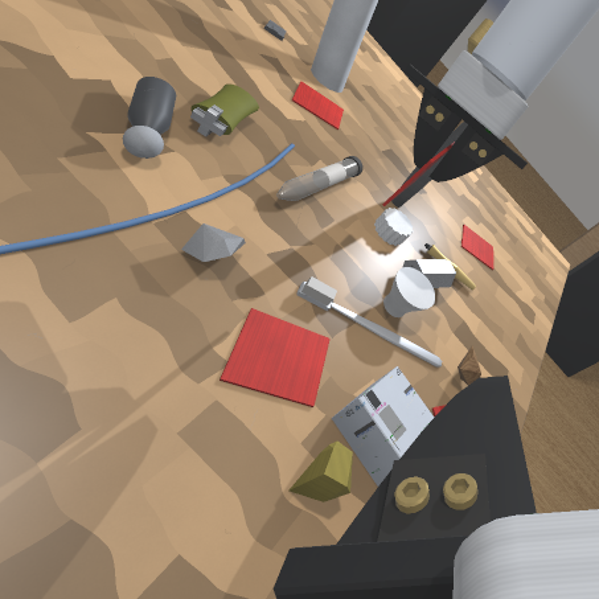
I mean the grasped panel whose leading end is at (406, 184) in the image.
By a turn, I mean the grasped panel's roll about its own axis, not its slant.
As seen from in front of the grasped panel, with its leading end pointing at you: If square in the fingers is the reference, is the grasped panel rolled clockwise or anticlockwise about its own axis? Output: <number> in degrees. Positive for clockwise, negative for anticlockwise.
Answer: 11
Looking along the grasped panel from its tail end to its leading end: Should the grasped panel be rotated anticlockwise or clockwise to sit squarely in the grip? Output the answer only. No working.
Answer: clockwise
